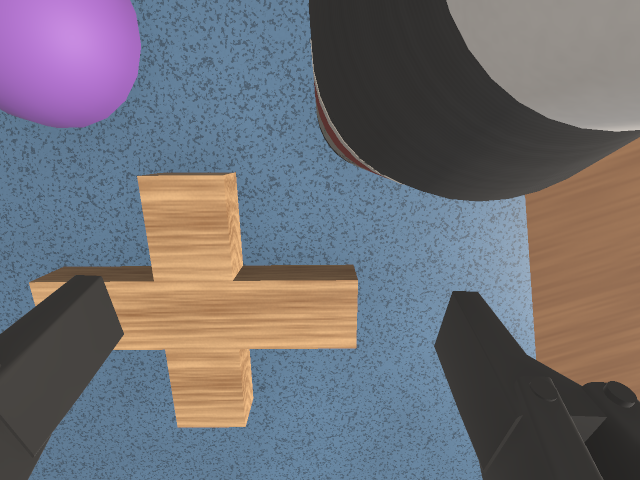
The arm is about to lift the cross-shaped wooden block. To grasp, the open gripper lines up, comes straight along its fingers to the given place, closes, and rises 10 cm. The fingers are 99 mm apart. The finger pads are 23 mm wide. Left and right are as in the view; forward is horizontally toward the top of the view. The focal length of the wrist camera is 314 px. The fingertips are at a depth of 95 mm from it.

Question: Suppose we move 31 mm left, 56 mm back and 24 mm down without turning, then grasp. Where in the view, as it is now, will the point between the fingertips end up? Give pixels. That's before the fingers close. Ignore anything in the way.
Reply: (218, 405)

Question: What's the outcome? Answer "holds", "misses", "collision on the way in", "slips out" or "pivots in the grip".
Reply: holds
